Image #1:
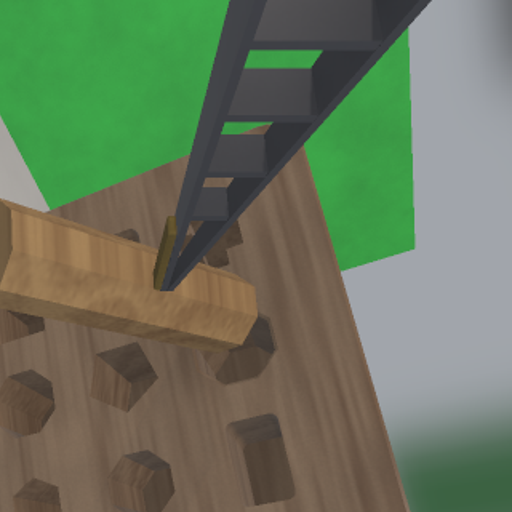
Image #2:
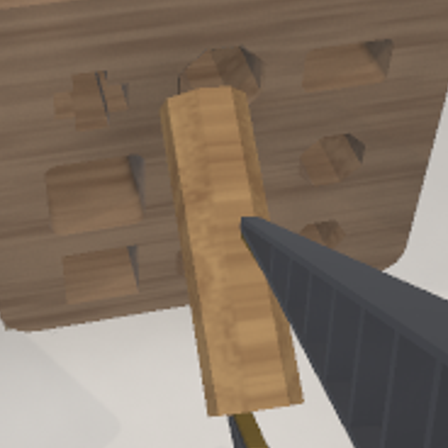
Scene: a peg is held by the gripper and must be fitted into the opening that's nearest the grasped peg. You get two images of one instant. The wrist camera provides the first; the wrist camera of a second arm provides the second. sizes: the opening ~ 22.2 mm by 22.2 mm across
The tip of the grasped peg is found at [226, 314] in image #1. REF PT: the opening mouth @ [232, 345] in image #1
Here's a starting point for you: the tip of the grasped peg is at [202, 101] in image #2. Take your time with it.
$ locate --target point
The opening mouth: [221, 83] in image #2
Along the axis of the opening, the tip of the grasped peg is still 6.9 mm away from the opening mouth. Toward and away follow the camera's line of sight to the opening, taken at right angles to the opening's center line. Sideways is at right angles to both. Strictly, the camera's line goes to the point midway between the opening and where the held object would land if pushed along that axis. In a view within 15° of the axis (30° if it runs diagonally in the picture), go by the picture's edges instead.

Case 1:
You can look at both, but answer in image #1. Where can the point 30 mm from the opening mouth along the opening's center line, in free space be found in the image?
[214, 307]
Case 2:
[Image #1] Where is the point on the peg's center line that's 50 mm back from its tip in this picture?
[87, 277]
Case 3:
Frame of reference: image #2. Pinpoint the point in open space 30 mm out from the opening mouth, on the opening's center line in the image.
[254, 159]
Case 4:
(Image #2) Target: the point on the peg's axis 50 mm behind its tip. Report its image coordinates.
[235, 294]
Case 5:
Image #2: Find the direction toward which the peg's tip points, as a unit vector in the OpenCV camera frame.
[-0.14, -0.95, 0.29]
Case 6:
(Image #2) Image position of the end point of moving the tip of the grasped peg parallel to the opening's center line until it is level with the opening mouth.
[195, 85]
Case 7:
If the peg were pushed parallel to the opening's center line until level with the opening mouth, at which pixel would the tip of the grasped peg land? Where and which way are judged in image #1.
[229, 322]
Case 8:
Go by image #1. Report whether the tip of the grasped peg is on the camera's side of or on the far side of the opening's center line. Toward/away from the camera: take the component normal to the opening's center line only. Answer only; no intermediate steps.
far side
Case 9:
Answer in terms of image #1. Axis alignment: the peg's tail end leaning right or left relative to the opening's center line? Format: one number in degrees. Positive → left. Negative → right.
30.5
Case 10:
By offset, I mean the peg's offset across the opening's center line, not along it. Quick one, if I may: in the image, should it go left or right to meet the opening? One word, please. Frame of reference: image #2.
right
